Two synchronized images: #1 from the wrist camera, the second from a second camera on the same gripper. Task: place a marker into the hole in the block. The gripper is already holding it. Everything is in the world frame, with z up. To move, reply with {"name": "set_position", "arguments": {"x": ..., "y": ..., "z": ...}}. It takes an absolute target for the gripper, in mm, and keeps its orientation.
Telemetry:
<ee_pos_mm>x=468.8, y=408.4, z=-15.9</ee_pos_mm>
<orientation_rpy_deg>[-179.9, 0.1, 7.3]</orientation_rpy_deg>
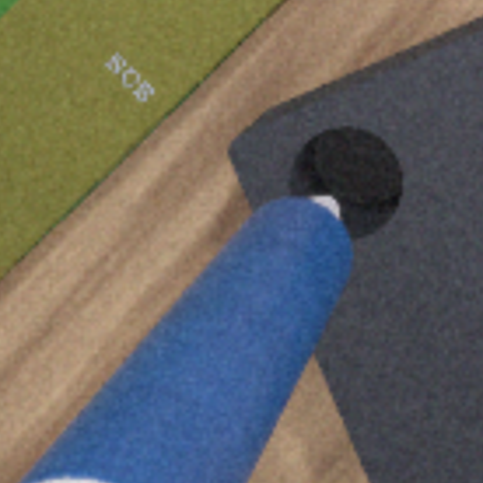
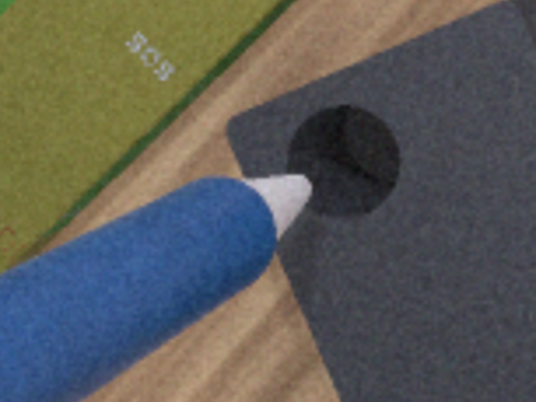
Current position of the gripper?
x=468.8, y=408.4, z=-15.9
